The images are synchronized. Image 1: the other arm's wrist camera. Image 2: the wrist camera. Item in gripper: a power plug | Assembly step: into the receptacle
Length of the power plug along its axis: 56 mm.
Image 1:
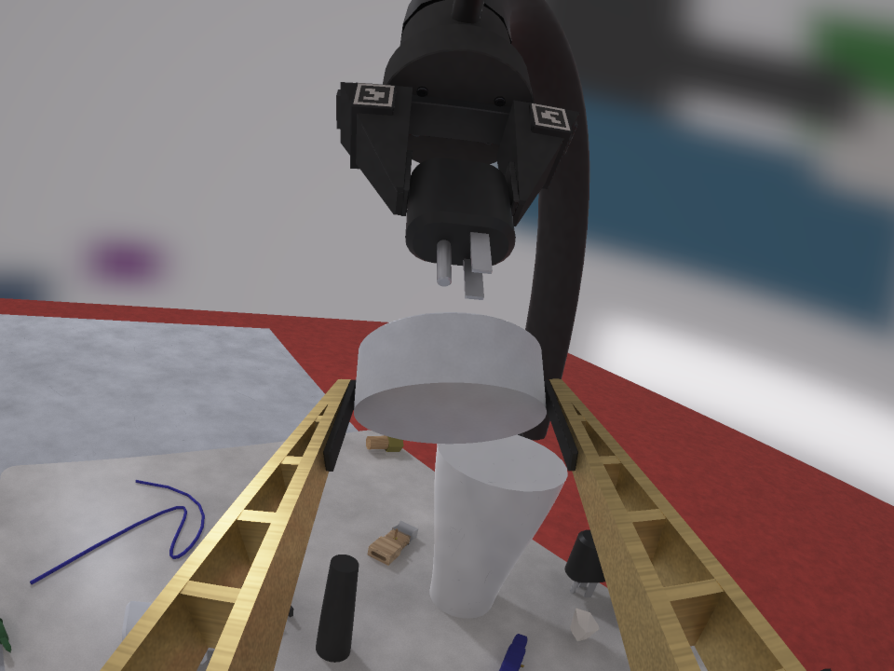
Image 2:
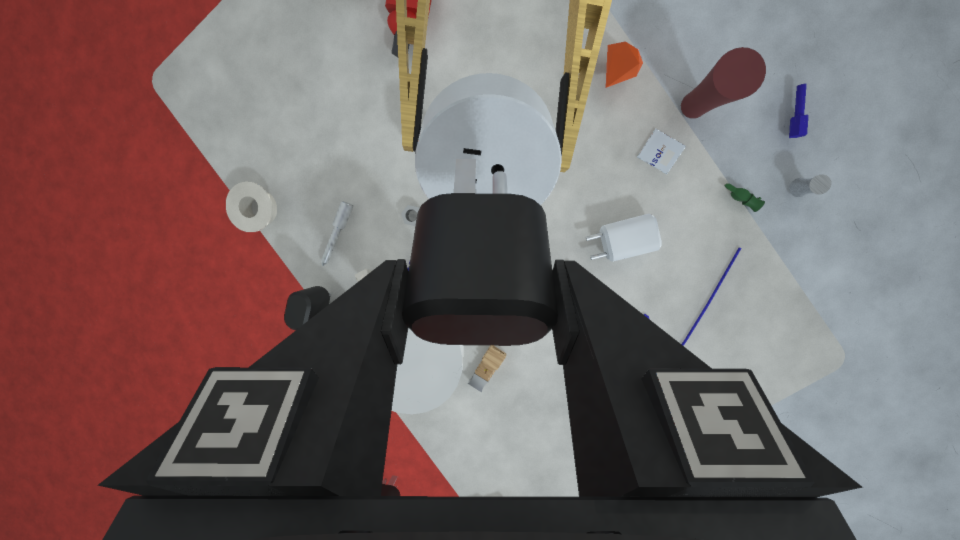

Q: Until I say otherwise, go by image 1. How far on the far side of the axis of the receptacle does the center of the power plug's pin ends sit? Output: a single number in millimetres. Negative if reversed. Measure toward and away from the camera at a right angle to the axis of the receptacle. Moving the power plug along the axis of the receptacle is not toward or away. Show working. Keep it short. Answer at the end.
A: Image 1: leading end at (462, 284), receptacle at (456, 355)
Image 2: leading end at (482, 175), receptacle at (483, 168)
Let g be the gap along the axis, d the offset away from image 1's camera, and s the offset to the right in image 1
s ≈ 2.2 mm
In image 1 it looks 22.7 mm out along the axis: 0.9 g - 0.43 d = 22.7
In image 2 it looks 2.4 mm out along the axis: 0.52 g + 0.84 d - 0.16 s = 2.4
Solving: g = 20.7 mm, d = -9.5 mm
=> -9.5
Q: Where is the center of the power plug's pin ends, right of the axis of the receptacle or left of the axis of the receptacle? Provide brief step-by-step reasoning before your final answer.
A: Leading end at (462, 284), receptacle at (456, 355)
Gap along the axis ≈ 20.5 mm
Pushed straight in, it lands at (463, 341)
Its miss has a component of 7.0 px right
Scale that way ≈ 3.25 px/mm
Offset = 7.0 / 3.25 = 2.2 mm
=> right
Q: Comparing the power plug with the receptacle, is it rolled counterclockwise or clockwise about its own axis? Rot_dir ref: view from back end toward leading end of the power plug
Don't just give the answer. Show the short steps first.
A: Across its leading end, its midline runs from (437, 282) to (487, 286)
Matched to the receptacle, that would run from (436, 284) to (488, 284)
So it's rolled about 8° counterclockwise
=> counterclockwise
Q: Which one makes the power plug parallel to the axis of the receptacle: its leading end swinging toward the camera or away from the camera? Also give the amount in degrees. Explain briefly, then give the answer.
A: Leading end at (462, 284)
50 mm back along its center line: (458, 190)
If it were straight, that would be at (460, 174)
The difference has a component of 14.2 px away from the camera
At about 1.82 px/mm, that's 14.2 / 1.82 = 7.8 mm
Its back end leans asin(7.8 / 50) = 9° that way, so its leading end points toward the camera
=> away, 9 deg
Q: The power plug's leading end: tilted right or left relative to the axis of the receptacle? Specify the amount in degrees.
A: right, 1 deg
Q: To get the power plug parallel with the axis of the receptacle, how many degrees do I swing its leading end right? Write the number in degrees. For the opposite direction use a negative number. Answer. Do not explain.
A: -1
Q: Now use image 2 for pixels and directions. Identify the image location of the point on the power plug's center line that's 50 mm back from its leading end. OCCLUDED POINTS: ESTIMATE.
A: (479, 311)
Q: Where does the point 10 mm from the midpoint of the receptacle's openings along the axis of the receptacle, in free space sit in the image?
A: (483, 182)
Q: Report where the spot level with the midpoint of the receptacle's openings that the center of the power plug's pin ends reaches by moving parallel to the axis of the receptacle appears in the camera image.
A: (482, 144)
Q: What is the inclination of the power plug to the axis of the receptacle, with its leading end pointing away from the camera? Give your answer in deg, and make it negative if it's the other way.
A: -9
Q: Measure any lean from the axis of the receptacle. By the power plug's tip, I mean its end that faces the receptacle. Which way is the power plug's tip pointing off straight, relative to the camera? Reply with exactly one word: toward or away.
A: toward
